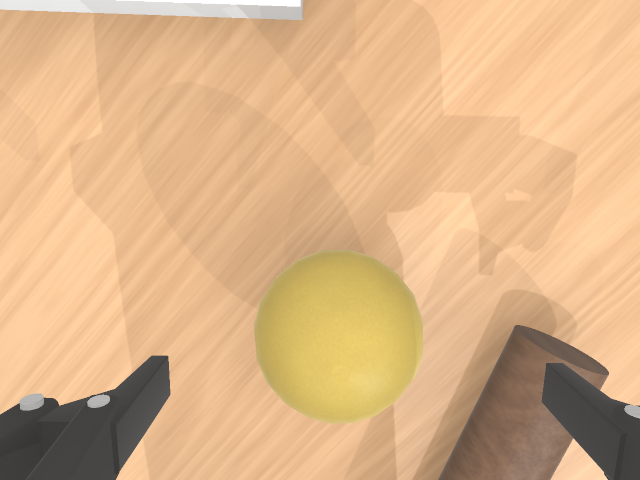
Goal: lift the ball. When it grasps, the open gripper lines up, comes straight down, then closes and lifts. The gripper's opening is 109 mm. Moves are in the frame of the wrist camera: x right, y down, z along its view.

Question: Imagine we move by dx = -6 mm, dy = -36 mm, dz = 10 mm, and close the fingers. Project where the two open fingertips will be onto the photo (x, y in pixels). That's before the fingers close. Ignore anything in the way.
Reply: (160, 251) and (506, 257)

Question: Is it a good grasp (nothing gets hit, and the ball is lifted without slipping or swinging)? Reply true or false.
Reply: false
